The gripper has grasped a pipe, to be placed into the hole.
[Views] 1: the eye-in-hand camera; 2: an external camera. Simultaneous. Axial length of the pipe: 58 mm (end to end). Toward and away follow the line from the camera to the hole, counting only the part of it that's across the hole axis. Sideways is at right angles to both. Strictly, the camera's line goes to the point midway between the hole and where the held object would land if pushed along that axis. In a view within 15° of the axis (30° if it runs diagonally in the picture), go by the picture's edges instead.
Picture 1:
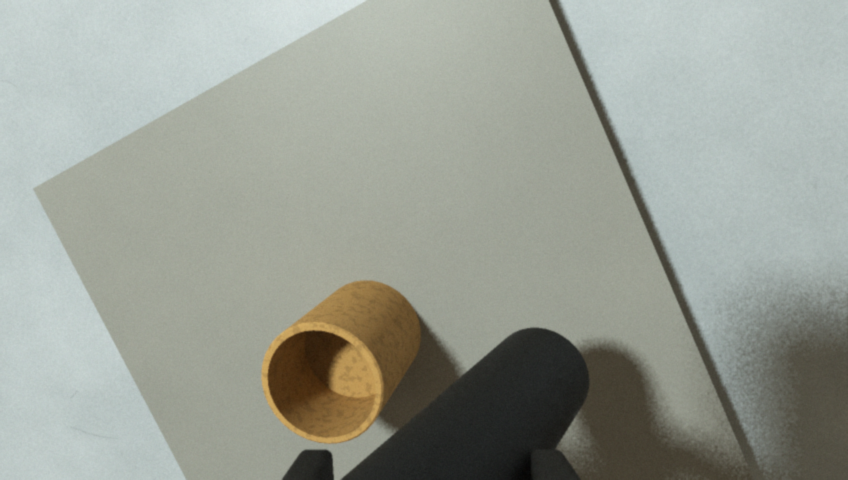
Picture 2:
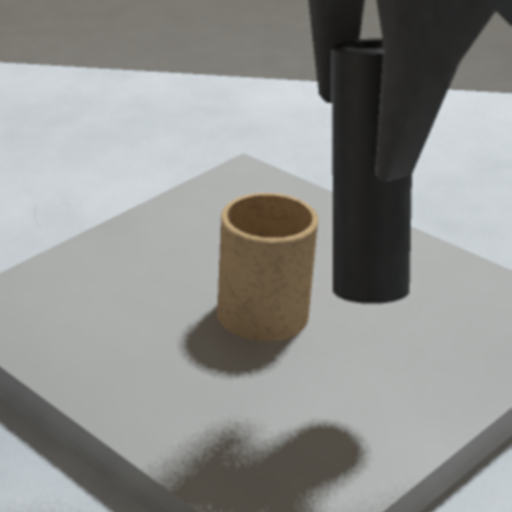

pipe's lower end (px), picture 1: [539, 375]
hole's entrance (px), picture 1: [320, 384]
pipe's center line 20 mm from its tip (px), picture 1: [501, 420]
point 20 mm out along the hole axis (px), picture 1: [276, 432]
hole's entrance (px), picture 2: [269, 215]
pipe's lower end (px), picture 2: [370, 290]
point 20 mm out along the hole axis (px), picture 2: [274, 149]
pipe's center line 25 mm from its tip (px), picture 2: [371, 188]
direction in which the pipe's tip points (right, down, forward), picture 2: [0.09, 0.94, 0.34]
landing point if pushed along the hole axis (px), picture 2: [369, 298]
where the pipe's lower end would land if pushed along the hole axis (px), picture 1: [540, 370]

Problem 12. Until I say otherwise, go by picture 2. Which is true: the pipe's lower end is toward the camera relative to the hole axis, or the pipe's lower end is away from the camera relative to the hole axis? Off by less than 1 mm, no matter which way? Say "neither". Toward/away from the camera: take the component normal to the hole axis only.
toward

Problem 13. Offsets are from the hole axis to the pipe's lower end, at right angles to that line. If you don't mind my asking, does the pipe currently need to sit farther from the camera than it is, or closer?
farther

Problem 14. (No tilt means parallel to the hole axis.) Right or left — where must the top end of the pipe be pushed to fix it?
It must be pushed to the right.

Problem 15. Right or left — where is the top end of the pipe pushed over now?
It is pushed over to the left.

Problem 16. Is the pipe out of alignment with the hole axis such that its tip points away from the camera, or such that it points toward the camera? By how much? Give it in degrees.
13 deg toward

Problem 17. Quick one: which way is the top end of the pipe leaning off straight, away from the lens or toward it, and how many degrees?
Away from the lens, 13°

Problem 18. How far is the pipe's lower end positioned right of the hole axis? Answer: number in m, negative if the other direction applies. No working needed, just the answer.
0.0265

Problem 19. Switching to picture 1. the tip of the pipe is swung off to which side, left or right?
right
